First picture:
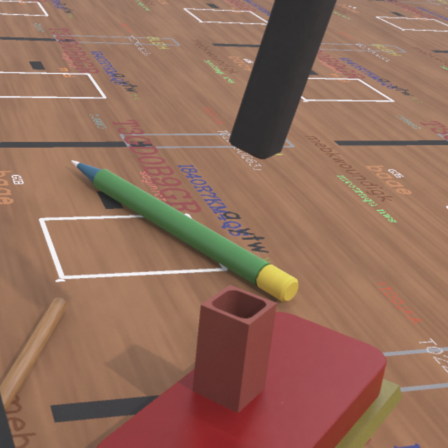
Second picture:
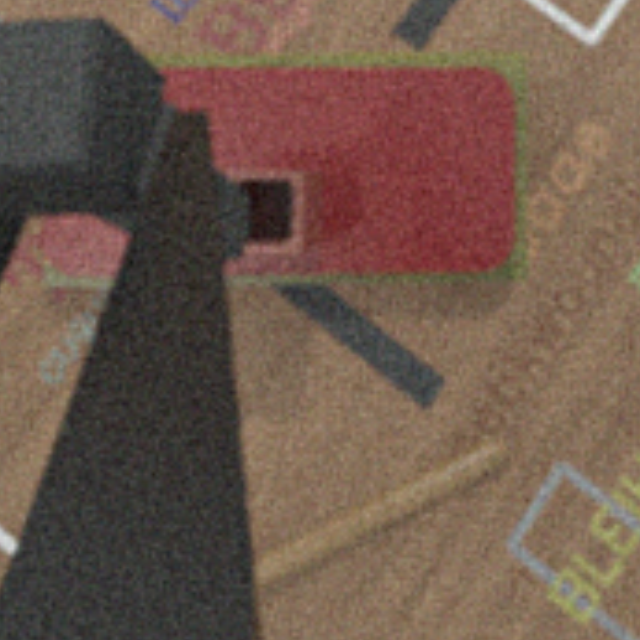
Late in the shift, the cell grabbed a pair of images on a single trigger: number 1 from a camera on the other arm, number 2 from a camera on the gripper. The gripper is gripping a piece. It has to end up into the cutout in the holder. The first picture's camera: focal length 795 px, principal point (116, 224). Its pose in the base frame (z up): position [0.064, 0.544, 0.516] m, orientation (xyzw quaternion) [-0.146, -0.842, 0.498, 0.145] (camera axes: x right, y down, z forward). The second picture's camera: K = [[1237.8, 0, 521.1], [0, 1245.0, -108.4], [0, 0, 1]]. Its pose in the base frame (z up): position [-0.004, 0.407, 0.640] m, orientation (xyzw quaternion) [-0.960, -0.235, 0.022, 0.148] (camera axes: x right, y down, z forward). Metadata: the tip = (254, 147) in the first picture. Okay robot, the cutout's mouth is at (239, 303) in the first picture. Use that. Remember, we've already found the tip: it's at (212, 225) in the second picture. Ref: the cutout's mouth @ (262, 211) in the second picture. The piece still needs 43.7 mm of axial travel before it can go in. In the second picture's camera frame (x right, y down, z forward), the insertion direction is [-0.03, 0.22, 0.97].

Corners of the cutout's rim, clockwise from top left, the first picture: (207, 304), (231, 288), (270, 303), (247, 320)
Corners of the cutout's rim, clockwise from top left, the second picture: (230, 178), (295, 177), (293, 245), (228, 245)
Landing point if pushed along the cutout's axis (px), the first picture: (236, 303)
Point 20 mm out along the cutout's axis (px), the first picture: (247, 236)
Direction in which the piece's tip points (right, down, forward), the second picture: [0.03, 0.41, 0.91]
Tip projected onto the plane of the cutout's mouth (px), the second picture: (263, 216)
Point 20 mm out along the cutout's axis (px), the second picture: (241, 215)
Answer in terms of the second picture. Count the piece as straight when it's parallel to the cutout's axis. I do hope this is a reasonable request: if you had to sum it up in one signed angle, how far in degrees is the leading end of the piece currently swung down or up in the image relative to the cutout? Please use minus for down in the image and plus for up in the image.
-11°
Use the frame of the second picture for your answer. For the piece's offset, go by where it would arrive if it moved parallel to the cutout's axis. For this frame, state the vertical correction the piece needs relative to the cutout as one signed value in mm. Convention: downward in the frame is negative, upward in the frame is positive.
+0.8 mm
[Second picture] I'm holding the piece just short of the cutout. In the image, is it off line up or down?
down
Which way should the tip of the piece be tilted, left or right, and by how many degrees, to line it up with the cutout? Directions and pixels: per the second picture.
Left, 3 degrees
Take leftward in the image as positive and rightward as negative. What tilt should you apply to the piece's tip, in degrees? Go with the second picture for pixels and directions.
3°
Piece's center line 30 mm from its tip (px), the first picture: (295, 29)
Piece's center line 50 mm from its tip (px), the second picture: (100, 151)
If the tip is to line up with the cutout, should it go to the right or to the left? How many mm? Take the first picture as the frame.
Right, 0.8 mm
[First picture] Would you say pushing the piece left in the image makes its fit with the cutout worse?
Yes
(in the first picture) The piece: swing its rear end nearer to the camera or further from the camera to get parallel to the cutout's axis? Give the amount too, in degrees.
Further, 3°
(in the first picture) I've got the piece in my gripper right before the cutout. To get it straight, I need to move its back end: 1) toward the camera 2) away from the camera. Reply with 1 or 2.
2
